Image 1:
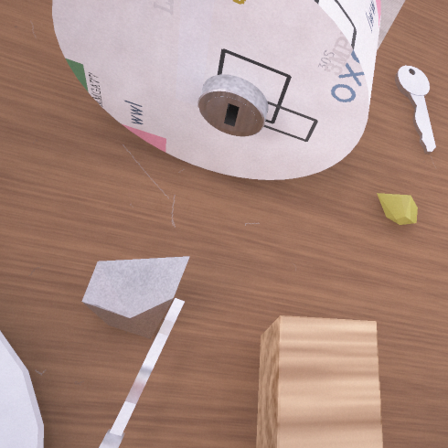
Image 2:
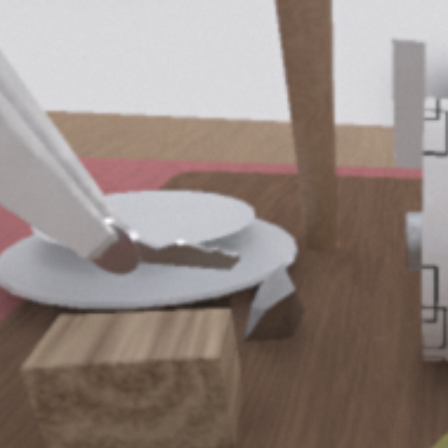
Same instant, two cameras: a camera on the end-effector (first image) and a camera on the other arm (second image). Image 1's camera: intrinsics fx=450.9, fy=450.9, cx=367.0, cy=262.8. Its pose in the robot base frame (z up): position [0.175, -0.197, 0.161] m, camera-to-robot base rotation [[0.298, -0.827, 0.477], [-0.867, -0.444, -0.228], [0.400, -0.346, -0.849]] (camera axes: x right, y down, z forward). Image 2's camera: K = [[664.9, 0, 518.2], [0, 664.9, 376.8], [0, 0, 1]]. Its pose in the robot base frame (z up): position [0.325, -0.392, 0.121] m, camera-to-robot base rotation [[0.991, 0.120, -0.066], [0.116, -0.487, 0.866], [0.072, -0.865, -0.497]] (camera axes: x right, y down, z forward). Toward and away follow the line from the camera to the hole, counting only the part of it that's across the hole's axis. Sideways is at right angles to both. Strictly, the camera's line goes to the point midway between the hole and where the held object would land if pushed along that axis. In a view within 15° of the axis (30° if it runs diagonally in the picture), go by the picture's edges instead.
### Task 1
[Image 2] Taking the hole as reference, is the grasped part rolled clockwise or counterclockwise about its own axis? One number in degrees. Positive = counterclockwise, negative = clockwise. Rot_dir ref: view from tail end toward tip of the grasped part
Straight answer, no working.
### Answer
-3.6

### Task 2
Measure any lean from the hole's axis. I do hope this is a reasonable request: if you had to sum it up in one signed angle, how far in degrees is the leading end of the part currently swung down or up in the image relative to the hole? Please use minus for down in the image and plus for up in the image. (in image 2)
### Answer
-3.0°

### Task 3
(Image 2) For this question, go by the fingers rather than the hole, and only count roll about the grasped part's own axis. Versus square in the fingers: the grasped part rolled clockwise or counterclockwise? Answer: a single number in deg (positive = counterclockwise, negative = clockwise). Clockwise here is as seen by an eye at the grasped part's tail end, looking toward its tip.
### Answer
-24.3

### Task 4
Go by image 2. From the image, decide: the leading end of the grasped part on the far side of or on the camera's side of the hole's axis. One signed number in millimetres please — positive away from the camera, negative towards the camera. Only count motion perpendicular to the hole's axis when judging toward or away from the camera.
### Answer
2.4

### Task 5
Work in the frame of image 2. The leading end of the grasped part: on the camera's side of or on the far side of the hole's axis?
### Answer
Far side

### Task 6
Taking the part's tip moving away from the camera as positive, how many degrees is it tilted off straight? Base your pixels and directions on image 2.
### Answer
-8.1°

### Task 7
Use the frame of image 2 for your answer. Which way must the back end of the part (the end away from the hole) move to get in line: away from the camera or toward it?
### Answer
Toward it
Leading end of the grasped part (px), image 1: (179, 300)
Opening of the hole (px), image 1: (231, 115)
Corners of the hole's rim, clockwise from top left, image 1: (228, 102), (239, 107), (234, 126), (223, 123)
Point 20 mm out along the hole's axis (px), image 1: (215, 169)
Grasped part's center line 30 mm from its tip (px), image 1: (124, 415)
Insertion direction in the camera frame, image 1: [0.10, -0.90, 0.42]
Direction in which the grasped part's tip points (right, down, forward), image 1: [0.23, -0.86, 0.46]
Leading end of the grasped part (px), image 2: (238, 257)
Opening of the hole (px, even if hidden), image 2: (407, 240)
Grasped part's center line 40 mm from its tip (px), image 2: (122, 247)
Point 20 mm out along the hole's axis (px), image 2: (348, 238)
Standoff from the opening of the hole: 57.4 mm
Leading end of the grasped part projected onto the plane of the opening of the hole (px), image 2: (407, 263)
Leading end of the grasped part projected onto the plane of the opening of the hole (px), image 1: (228, 131)

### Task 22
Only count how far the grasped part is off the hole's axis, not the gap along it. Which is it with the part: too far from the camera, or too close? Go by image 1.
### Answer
Too far from the camera, 8.0 mm.

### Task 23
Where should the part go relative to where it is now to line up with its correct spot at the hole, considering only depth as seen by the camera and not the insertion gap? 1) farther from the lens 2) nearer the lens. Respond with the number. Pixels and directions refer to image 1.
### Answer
2
